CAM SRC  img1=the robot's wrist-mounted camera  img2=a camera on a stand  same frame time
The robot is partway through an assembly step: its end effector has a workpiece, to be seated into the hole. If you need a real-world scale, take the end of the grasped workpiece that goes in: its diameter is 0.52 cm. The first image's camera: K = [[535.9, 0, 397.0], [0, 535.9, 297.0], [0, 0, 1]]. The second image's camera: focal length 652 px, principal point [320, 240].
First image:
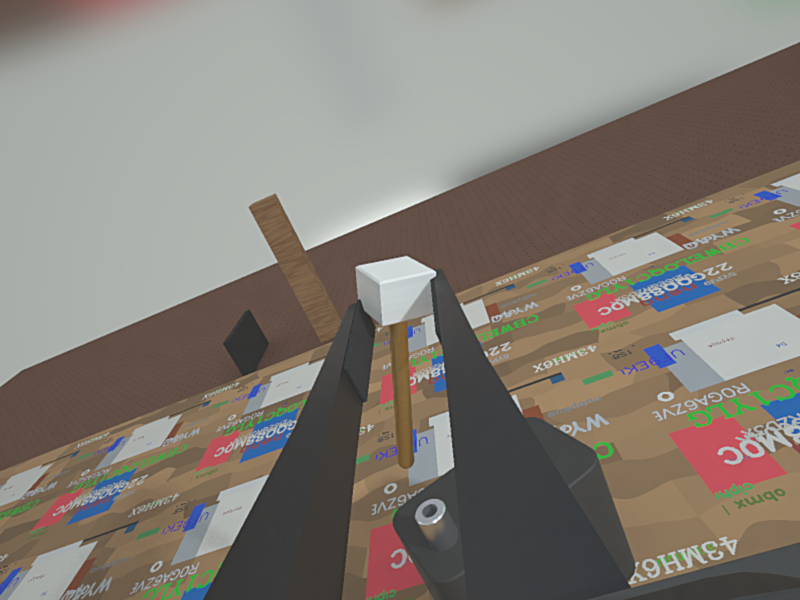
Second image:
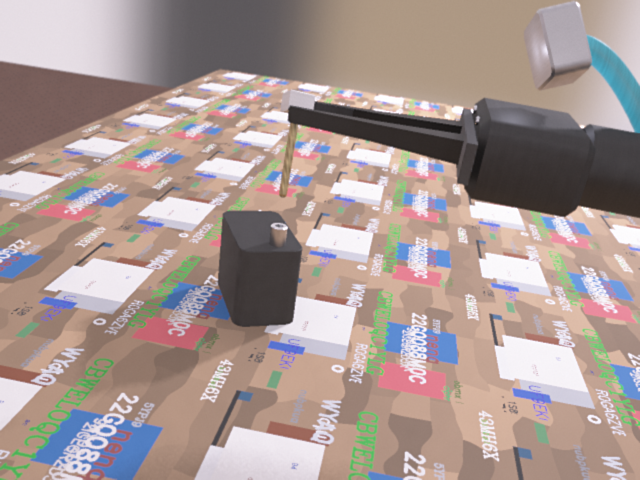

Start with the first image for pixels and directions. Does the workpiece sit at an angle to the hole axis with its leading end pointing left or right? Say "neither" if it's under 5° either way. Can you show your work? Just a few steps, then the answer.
Leading end at [406, 466]
50 mm back along its center line: [397, 319]
If it were straight, that would be at [336, 332]
The difference has a component of 60.0 px right
At about 3.63 px/mm, that's 60.0 / 3.63 = 16.5 mm
Its upper end leans asin(16.5 / 50) = 19° that way, so its leading end points left
=> Left

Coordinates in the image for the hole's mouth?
[429, 510]

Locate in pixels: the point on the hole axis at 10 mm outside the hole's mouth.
[417, 488]

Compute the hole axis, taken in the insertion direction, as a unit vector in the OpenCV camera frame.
[0.40, 0.85, 0.34]

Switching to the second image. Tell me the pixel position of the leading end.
[282, 197]

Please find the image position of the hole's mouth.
[279, 225]

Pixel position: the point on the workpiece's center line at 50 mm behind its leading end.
[295, 117]

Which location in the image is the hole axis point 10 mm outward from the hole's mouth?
[280, 211]

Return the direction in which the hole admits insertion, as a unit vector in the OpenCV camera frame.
[-0.13, 0.92, 0.38]

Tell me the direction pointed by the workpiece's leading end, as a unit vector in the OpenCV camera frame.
[-0.16, 0.99, 0.04]

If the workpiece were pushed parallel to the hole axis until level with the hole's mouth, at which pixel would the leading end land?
[279, 225]

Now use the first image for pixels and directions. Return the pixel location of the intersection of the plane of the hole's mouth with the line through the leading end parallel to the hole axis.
[429, 510]
